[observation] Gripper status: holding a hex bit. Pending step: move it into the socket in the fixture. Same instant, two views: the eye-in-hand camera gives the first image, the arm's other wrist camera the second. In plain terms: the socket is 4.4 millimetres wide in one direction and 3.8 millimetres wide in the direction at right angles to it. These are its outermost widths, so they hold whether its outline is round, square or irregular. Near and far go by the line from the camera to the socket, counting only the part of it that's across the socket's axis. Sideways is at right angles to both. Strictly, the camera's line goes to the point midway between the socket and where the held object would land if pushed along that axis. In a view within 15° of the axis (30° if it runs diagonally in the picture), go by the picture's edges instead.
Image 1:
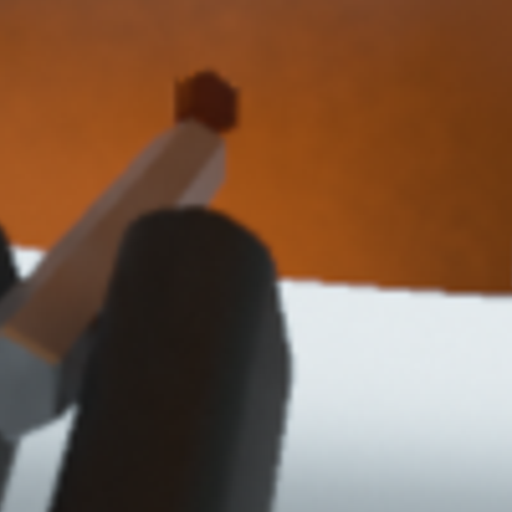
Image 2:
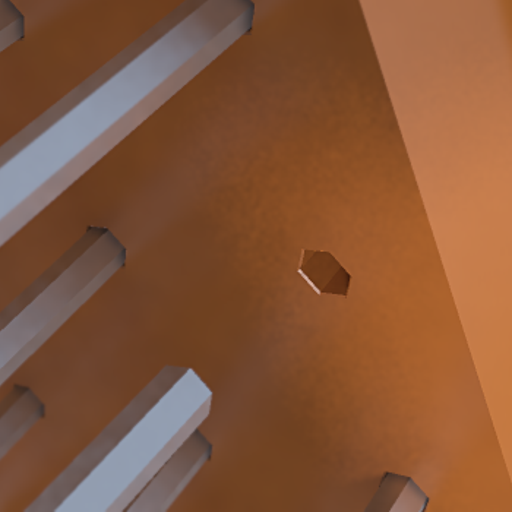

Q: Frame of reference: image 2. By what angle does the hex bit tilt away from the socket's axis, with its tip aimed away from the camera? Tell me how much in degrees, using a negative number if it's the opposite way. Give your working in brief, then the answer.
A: If it were straight, the hex bit would be seen about 60° from end-on
It's seen about 57° from end-on
Its tail end leans 60 - 57 = 3° toward the camera, so its tip points away from the camera
Answer: 3

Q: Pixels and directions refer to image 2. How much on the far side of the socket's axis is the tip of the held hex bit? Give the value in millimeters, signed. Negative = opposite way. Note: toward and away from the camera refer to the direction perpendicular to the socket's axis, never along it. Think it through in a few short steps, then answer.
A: Image 2: tip at (189, 387), socket at (324, 273)
Image 1: tip at (191, 156), socket at (205, 104)
Let g be the gap along the axis, d the offset away from image 2's camera, and s the offset to the right in image 2
s ≈ -2.0 mm
In image 2 it looks 10.7 mm out along the axis: 0.79 g + 0.62 d + 0.01 s = 10.7
In image 1 it looks 1.7 mm across the axis (down is positive): -1.0 d + 0.06 s = 1.7
Solving: g = 15.0 mm, d = -1.8 mm
Answer: -1.8

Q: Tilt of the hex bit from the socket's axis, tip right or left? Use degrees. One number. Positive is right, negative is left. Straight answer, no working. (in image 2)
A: 2
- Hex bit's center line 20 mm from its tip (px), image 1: (109, 259)
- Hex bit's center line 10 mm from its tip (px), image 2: (85, 498)
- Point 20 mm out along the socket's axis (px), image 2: (156, 477)
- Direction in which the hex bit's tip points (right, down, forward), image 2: [0.54, -0.44, 0.71]
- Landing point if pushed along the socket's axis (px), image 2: (313, 243)
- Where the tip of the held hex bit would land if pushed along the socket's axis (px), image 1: (250, 109)
